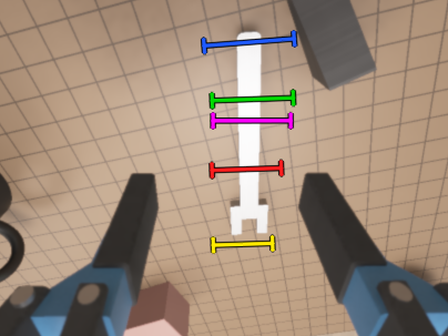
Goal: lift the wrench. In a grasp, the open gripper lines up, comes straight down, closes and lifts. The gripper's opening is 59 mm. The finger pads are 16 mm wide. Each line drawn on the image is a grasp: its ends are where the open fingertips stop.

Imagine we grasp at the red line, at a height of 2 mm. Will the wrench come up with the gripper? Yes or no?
Yes
